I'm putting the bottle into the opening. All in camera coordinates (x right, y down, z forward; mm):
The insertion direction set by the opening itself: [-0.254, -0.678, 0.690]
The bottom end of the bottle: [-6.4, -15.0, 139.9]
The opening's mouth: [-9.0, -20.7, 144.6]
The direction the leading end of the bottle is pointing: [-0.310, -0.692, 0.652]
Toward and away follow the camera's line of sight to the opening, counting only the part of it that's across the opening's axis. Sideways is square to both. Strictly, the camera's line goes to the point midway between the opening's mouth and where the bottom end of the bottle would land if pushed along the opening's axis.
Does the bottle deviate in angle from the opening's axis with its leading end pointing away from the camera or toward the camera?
Toward
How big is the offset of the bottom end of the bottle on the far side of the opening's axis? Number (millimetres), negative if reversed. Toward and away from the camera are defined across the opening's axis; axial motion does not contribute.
0.9
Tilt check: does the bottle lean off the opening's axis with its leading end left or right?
Left
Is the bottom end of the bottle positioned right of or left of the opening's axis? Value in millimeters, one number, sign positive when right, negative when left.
0.5
